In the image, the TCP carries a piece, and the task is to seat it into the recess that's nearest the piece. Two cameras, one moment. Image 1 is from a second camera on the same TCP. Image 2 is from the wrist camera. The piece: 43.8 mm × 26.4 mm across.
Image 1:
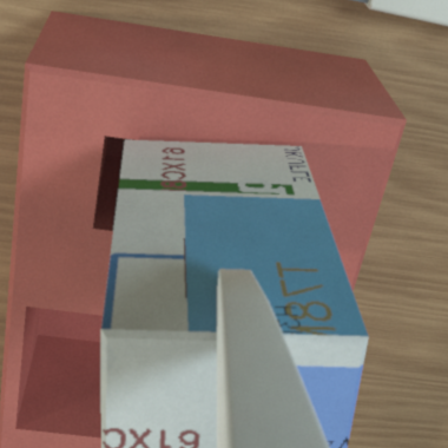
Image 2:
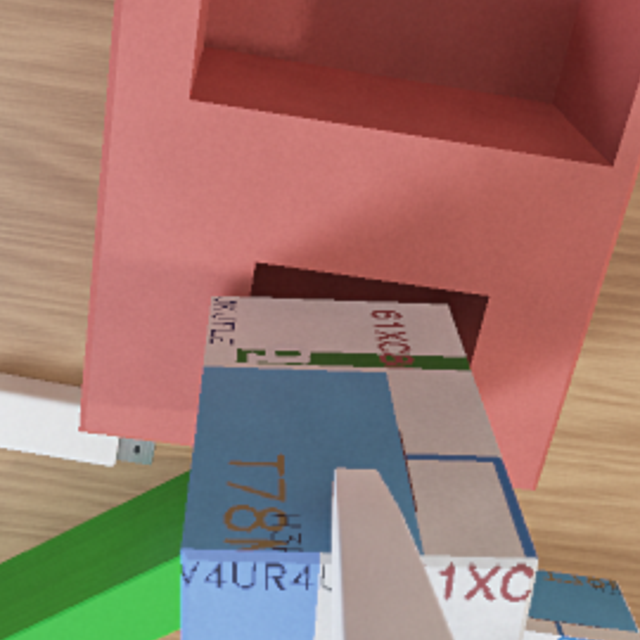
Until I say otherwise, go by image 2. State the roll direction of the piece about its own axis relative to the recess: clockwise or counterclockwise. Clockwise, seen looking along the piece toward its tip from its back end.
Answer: Counterclockwise
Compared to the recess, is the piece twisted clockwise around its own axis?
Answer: No
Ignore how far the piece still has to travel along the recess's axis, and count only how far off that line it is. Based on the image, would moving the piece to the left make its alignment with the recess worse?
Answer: Yes
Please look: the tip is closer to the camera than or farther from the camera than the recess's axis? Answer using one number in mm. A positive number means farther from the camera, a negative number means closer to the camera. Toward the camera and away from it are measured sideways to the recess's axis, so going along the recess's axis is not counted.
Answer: 1.8
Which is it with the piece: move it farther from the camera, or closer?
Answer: Move it closer to the camera, 1.8 mm.
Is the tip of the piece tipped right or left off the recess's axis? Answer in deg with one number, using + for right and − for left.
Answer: 0
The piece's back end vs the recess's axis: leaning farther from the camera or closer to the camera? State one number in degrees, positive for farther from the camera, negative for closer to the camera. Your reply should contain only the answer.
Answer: 0
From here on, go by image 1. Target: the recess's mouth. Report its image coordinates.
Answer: [183, 195]
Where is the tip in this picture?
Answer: [210, 188]
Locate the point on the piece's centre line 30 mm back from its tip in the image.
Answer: [216, 250]
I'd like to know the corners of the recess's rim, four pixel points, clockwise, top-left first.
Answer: [104, 135], [278, 160], [257, 250], [92, 228]
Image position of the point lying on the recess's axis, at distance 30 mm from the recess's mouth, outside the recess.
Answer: [185, 257]
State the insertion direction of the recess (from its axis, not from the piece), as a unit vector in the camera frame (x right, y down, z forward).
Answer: [-0.02, -0.46, 0.89]
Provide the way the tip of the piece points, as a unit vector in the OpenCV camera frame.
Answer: [-0.02, -0.46, 0.89]
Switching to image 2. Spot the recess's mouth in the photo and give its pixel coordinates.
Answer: [359, 343]
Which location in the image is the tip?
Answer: [325, 361]
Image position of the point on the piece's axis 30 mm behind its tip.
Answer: [333, 444]
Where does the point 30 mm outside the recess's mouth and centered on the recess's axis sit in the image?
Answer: [373, 423]
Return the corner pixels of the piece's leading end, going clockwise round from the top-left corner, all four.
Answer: [216, 298], [441, 307], [427, 419], [214, 412]
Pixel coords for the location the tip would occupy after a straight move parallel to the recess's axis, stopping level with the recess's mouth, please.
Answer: [324, 356]
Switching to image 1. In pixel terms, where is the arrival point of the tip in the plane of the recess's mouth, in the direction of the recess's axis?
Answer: [209, 185]
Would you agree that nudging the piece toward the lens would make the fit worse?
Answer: Yes
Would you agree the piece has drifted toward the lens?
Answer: Yes
